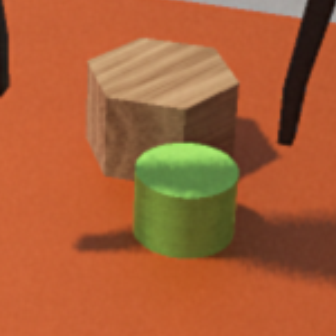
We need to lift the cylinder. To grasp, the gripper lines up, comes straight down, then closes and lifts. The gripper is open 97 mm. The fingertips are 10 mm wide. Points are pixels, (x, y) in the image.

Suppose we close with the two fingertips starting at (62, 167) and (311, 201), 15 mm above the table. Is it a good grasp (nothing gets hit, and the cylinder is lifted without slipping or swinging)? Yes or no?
Yes
